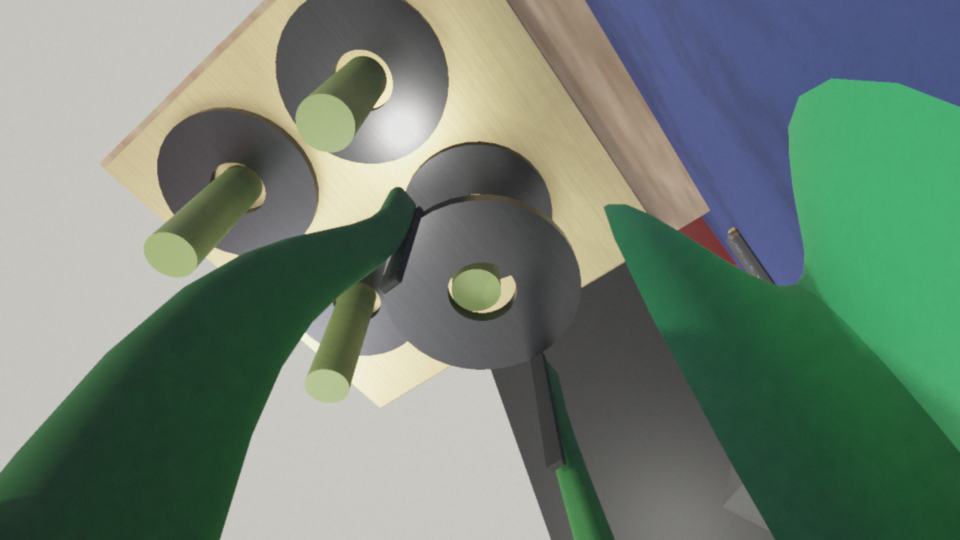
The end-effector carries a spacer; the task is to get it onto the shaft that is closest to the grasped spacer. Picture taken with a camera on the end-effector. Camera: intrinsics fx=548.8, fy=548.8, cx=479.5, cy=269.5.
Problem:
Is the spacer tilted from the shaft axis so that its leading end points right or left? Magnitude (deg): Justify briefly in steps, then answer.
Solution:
Leading end at [482, 284]
10 mm back along its center line: [482, 304]
If it were straight, that would be at [482, 305]
The difference has a component of 0.1 px right
At about 3.96 px/mm, that's 0.1 / 3.96 = 0.0 mm
Its back end leans asin(0.0 / 10) = 0° that way
So: 0°

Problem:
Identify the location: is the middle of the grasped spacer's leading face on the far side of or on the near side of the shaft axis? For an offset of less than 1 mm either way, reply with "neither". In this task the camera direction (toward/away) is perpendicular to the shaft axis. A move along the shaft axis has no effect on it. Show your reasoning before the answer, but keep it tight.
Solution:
Leading end at [482, 284], shaft at [476, 290]
Gap along the axis ≈ 0.5 mm
Pushed straight on, it lands at [482, 283]
Its miss has a component of 7.4 px to the near side
Scale that way ≈ 3.13 px/mm
Offset = 7.4 / 3.13 = 2.4 mm
So: near side

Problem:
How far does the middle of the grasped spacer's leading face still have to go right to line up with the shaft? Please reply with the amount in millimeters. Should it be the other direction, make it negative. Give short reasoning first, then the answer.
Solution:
Leading end at [482, 284], shaft at [476, 290]
Gap along the axis ≈ 0.5 mm
Pushed straight on, it lands at [482, 283]
Its miss has a component of 5.7 px right
Scale that way ≈ 3.7 px/mm
Offset = 5.7 / 3.7 = 1.5 mm
So: -1.5

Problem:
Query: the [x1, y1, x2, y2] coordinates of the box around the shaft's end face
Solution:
[451, 269, 501, 311]

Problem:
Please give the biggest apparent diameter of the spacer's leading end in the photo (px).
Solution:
193 px

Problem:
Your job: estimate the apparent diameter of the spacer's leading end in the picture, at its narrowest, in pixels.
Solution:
166 px

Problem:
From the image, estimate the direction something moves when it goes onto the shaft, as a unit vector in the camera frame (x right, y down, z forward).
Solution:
[0.00, -0.51, 0.86]

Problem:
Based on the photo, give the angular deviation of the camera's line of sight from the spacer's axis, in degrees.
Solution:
31°

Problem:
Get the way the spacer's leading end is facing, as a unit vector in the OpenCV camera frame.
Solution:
[0.00, -0.49, 0.87]

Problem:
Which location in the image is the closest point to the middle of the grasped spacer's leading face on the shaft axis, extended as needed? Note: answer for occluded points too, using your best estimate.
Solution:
[476, 291]
